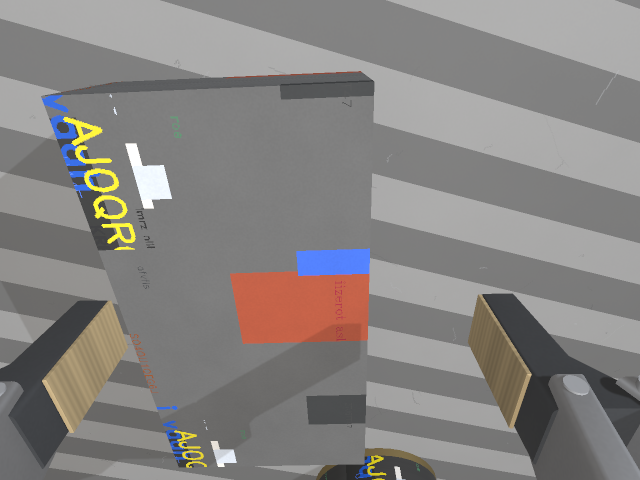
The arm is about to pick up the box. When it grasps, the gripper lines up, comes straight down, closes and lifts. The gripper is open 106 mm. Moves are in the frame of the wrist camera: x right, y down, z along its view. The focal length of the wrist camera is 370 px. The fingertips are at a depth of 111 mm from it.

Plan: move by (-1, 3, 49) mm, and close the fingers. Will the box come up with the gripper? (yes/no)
no

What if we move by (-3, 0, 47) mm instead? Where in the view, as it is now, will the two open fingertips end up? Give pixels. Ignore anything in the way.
(173, 299) and (420, 295)

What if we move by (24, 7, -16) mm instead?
(181, 365) and (592, 359)

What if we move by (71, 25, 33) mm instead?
(347, 367) and (621, 364)

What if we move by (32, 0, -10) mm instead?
(217, 333) and (605, 328)

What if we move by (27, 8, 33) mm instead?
(234, 325) and (507, 321)

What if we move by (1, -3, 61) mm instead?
(193, 288) and (420, 284)

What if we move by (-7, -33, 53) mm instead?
(169, 223) and (406, 218)
